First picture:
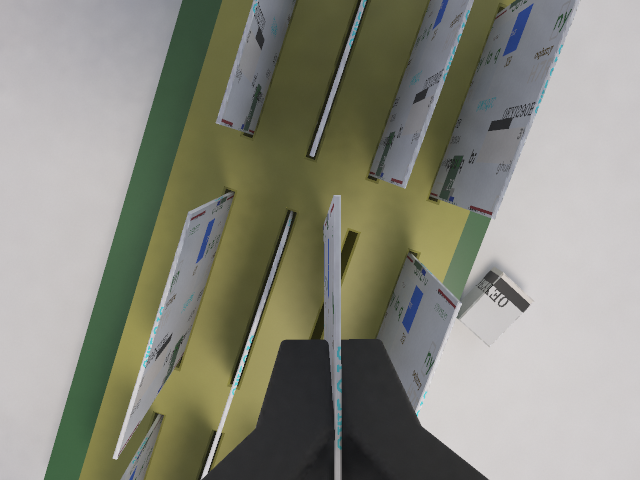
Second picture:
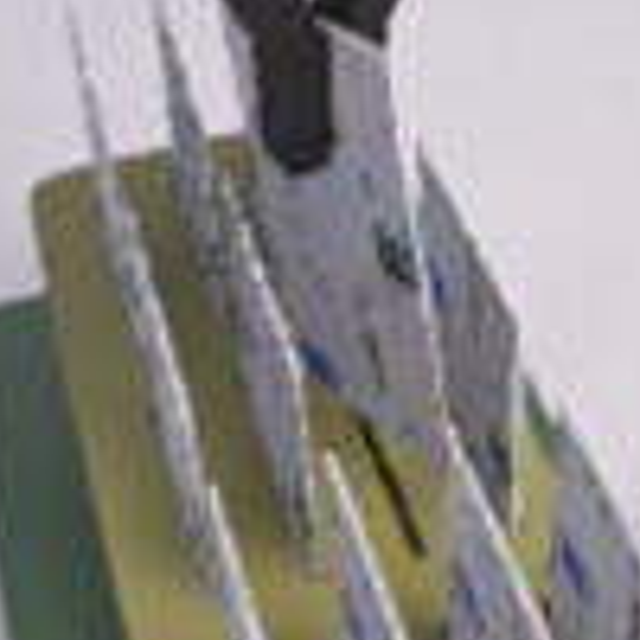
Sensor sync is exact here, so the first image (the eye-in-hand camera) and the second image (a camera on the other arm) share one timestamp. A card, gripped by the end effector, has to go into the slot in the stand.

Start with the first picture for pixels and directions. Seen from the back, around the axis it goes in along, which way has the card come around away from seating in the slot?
Counterclockwise

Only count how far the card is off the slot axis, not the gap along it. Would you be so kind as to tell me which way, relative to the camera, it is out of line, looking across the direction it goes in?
Toward the camera

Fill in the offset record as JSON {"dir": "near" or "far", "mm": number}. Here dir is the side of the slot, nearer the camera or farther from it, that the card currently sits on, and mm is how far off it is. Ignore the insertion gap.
{"dir": "near", "mm": 2}

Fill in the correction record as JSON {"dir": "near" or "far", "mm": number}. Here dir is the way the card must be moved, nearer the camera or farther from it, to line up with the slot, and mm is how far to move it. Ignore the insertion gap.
{"dir": "far", "mm": 2}

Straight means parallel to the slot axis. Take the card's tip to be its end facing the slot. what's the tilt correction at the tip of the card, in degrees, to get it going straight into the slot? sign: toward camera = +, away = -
+10°

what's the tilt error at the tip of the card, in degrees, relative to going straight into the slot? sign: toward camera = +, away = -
-10°

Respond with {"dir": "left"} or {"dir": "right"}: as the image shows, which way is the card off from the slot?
{"dir": "right"}

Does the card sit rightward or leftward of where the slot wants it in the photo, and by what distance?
Rightward, 1 mm

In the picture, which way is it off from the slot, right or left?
right
